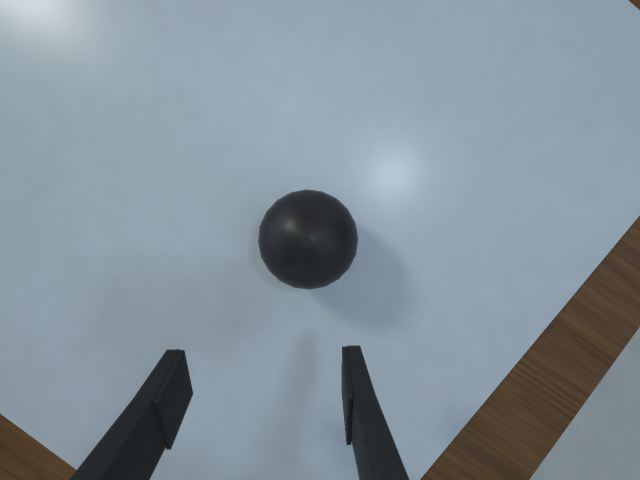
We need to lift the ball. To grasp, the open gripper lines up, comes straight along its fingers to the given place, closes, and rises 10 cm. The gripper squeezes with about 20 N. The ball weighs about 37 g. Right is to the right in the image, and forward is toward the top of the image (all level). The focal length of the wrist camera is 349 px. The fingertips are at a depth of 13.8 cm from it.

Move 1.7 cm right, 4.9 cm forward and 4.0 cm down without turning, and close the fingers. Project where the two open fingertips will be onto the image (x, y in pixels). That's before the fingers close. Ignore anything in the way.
(250, 241) and (369, 239)

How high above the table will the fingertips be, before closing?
2.2 cm

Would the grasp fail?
No
